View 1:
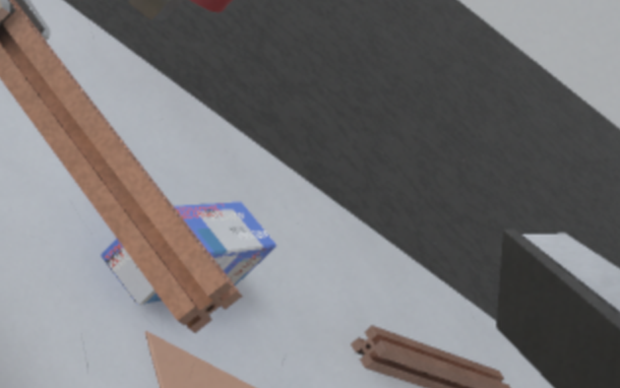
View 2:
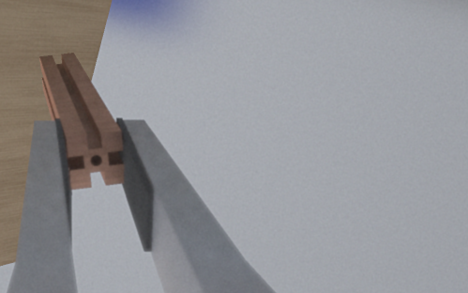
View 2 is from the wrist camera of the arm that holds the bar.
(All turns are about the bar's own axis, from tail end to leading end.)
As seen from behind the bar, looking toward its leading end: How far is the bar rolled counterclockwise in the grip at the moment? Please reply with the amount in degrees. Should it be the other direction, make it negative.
5.8
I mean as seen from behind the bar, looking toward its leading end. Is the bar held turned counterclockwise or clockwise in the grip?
Counterclockwise
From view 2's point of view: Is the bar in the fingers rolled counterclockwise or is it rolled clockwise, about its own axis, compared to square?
Counterclockwise
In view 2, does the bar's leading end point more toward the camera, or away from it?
Away
